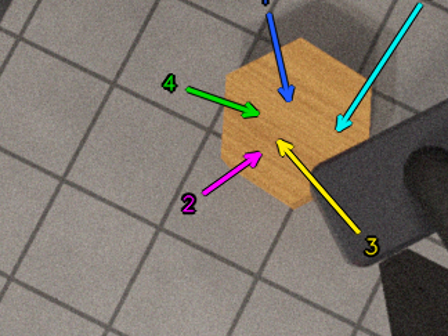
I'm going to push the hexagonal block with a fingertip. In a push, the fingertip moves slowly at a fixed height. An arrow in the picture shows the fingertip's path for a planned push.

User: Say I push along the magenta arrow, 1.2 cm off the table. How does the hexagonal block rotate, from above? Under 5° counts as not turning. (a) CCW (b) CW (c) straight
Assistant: c
